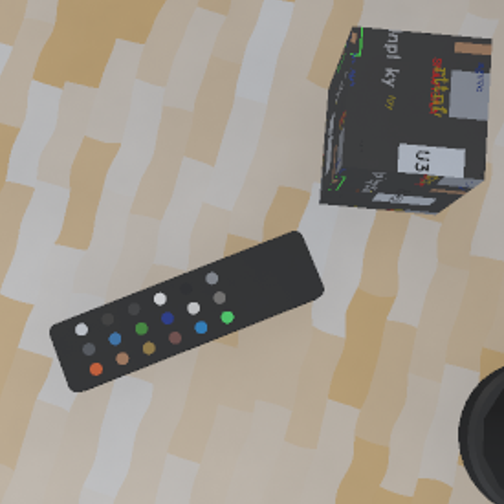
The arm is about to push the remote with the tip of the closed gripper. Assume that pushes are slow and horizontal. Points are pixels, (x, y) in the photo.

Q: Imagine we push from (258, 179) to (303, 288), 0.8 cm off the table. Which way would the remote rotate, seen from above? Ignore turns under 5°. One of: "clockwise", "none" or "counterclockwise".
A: clockwise
